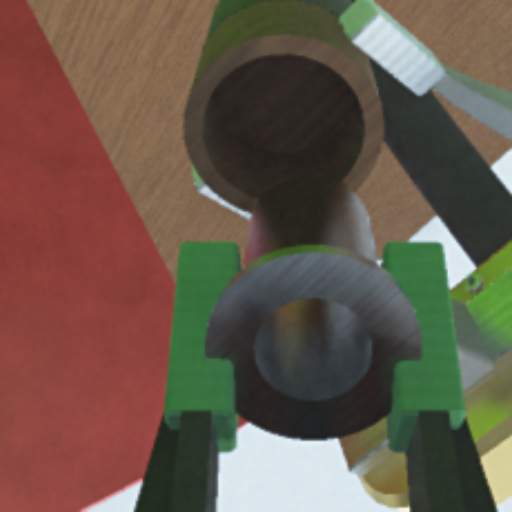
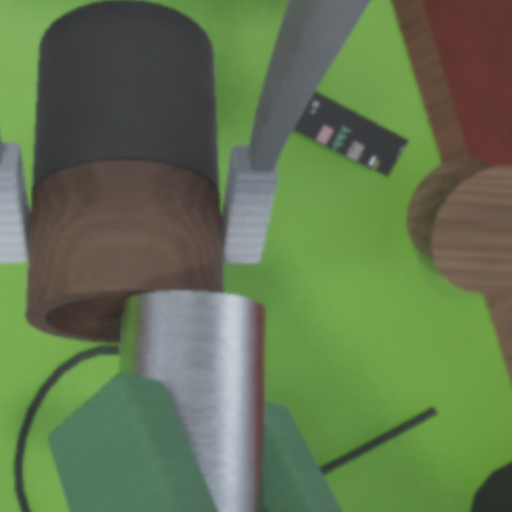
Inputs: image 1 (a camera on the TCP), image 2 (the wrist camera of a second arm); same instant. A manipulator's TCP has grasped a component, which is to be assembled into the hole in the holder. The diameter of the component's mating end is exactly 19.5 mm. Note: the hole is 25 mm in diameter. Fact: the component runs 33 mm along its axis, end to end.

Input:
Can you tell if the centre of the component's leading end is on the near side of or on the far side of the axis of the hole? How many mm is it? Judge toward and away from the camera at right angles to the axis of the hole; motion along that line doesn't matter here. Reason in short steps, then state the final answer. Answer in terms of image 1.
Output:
Image 1: leading end at [309, 233], hole at [283, 131]
Image 2: leading end at [194, 308], hole at [126, 320]
Let g be the gap along the axis, d the offset away from image 1's camera, and s the offset to the right in image 1
s ≈ 3.7 mm
In image 1 it looks 16.1 mm out along the axis: 0.41 g + 0.91 d - 0.03 s = 16.1
In image 2 it looks -1.6 mm out along the axis: 0.96 g - 0.19 d - 0.19 s = -1.6
Solving: g = 2.4 mm, d = 16.7 mm
Answer: Far side, 16.7 mm
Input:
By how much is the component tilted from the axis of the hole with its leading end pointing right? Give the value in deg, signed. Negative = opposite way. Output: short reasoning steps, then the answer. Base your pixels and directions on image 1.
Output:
Leading end at [309, 233]
30 mm back along its center line: [312, 336]
If it were straight, that would be at [314, 356]
The difference has a component of 1.7 px left
At about 7.98 px/mm, that's 1.7 / 7.98 = 0.2 mm
Its back end leans asin(0.2 / 30) = 0° that way
Answer: 0
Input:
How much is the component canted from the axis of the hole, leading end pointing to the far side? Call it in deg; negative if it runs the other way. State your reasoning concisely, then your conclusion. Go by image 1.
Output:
If it were straight, the component would be seen about 31° from end-on
It's seen about 25° from end-on
Its back end leans 31 - 25 = 6° to the near side, so its leading end points to the far side
Answer: 6
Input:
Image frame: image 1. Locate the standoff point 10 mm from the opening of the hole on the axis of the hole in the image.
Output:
[283, 159]
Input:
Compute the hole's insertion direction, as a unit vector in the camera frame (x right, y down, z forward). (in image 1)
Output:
[0.00, -0.41, 0.91]
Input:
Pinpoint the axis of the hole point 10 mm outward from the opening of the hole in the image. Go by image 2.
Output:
[126, 384]
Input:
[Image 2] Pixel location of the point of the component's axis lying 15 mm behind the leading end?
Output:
[189, 420]
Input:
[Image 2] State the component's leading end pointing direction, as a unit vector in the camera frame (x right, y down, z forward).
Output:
[0.05, -0.96, 0.26]
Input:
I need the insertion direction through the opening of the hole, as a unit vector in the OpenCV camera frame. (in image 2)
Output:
[-0.02, -0.94, 0.33]
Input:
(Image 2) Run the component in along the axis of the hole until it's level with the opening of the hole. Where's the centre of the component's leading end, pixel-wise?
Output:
[194, 292]
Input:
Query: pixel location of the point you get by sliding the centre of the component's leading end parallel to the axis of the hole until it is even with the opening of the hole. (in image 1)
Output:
[309, 225]
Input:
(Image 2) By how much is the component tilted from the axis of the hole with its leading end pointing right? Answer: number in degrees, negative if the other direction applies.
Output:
4
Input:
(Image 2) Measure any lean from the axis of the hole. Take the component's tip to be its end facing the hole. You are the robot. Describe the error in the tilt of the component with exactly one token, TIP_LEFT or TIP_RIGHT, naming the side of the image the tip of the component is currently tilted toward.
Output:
TIP_RIGHT
